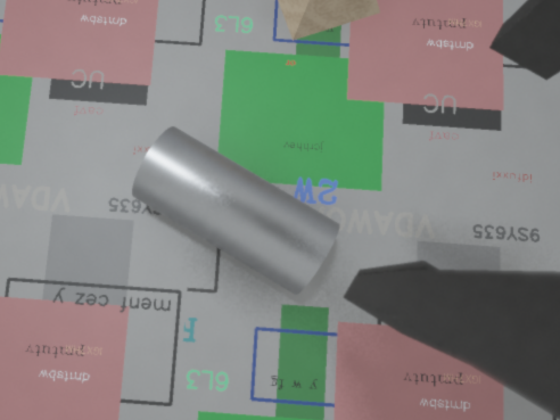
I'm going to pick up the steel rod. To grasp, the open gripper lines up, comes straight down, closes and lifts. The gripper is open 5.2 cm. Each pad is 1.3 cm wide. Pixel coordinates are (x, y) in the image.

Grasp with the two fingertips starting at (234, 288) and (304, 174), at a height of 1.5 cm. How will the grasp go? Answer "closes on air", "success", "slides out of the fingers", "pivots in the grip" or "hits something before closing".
success
